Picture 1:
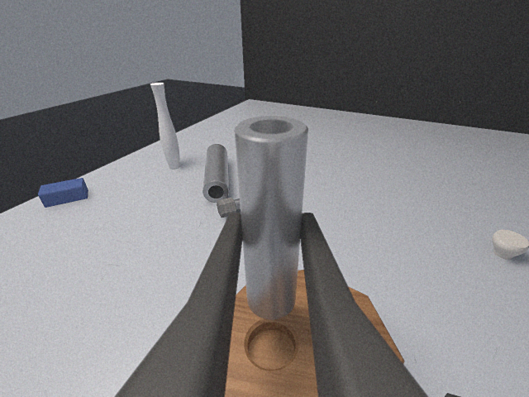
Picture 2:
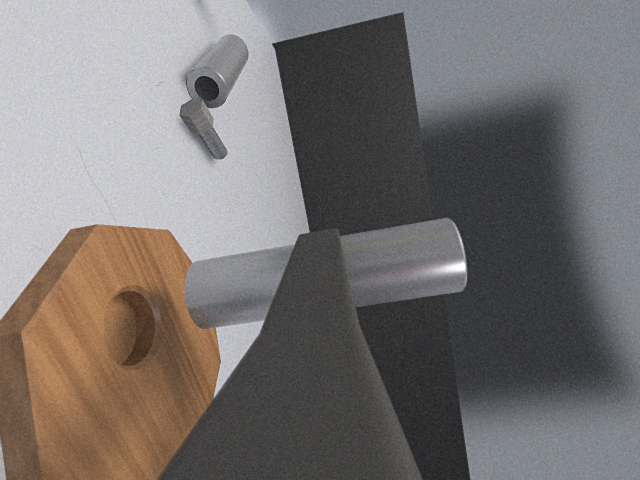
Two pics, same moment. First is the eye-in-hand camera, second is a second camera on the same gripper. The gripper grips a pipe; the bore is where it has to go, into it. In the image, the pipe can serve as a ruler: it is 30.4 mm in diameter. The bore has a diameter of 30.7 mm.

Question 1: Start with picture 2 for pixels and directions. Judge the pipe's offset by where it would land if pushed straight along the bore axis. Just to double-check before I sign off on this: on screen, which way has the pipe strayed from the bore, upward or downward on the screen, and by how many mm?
Upward, 9.2 mm

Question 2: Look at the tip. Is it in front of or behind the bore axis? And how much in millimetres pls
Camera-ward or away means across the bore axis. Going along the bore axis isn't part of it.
10.9 mm behind
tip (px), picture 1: (271, 297)
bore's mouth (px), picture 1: (271, 342)
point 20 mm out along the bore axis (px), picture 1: (271, 323)
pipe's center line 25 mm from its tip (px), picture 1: (271, 269)
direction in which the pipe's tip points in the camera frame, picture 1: [0.00, 0.83, 0.55]
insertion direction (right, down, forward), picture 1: [0.00, 0.83, 0.55]
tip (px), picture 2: (203, 294)
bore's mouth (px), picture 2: (136, 326)
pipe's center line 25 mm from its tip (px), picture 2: (257, 285)
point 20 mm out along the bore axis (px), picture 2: (180, 319)
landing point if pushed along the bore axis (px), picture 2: (150, 302)
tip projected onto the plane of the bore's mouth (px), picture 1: (271, 321)

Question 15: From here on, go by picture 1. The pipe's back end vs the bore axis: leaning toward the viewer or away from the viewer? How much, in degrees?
0°
